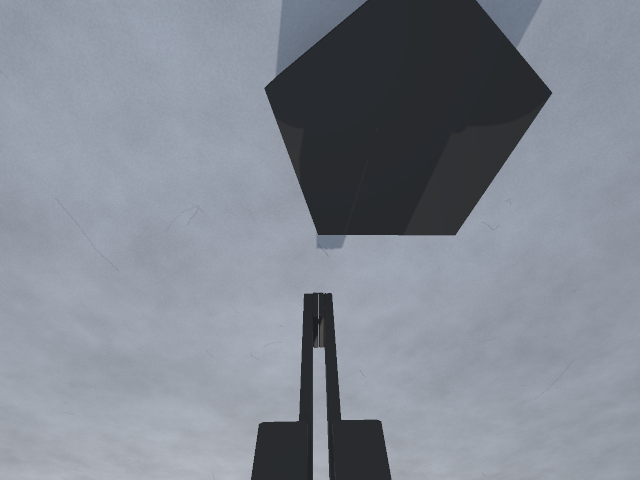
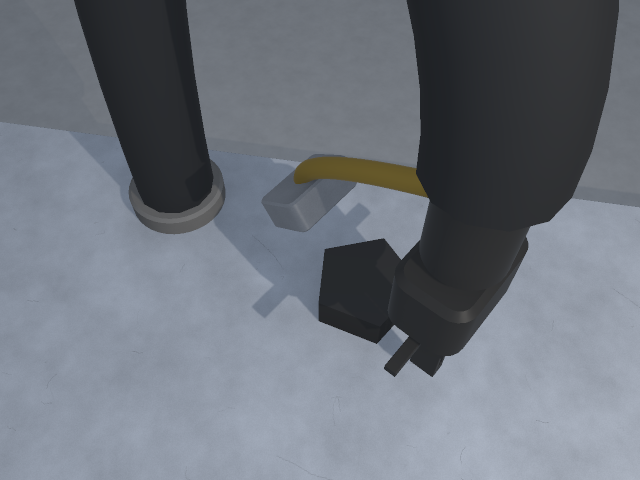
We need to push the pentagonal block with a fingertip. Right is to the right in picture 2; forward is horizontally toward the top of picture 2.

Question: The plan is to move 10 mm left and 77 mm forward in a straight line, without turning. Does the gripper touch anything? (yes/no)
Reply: yes
